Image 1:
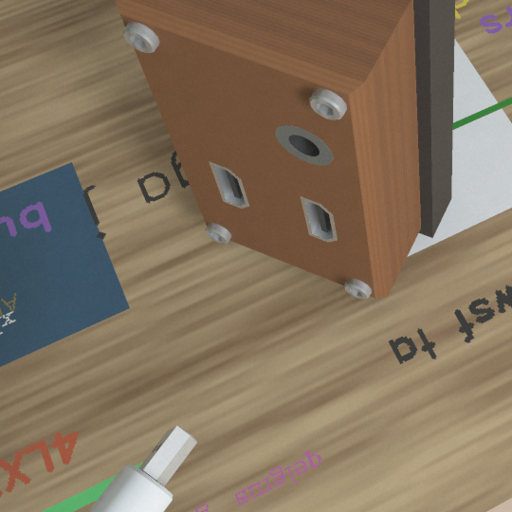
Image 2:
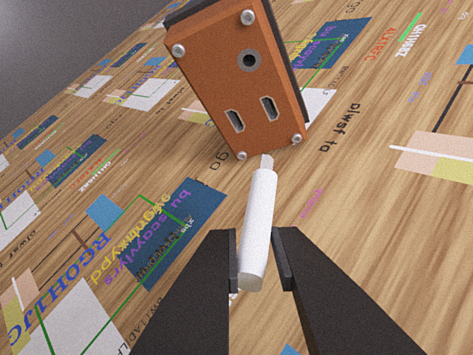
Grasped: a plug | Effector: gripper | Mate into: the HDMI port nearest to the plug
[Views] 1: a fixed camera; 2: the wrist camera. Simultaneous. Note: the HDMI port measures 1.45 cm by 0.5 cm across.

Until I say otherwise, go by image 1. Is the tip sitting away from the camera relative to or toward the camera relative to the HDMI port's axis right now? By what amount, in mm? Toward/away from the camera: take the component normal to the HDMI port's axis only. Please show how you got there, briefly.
Image 1: tip at x=183, y=434, HDMI port at x=320, y=221
Image 2: tip at x=267, y=166, HDMI port at x=270, y=108
Let g be the gap along the axis, d the offset away from image 1's camera, and s the offset to the right in image 1
s ≈ -3.0 mm
In image 1 it looks 42.7 mm out along the axis: 0.92 g + 0.38 d = 42.7
In image 2 it looks 22.7 mm out along the axis: 0.56 g + 0.83 d + 0.02 s = 22.7
Solving: g = 48.6 mm, d = -5.4 mm
Answer: toward, 5.4 mm
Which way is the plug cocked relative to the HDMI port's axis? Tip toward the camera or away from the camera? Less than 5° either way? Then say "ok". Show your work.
If it were straight, the plug would be seen about 81° from end-on
It's seen about 84° from end-on
Its back end leans 84 - 81 = 3° away from the camera, so its tip points toward the camera
Answer: ok
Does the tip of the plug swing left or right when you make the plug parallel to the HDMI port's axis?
left
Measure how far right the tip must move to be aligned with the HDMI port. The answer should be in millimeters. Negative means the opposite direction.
+3.0
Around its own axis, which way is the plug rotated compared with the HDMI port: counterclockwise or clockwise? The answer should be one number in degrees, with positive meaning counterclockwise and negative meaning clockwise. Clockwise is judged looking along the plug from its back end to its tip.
-24
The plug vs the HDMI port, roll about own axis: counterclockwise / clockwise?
clockwise
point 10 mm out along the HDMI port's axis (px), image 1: x=296, y=264
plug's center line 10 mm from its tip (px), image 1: x=145, y=485
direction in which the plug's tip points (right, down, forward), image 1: [0.53, -0.72, 0.44]
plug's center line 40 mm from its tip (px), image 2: x=252, y=258
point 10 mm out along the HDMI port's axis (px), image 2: x=271, y=119
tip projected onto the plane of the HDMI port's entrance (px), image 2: x=264, y=100
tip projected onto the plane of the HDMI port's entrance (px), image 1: x=311, y=205
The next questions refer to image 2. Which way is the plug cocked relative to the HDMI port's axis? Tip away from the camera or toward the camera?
toward
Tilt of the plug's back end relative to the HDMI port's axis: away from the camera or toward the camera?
away
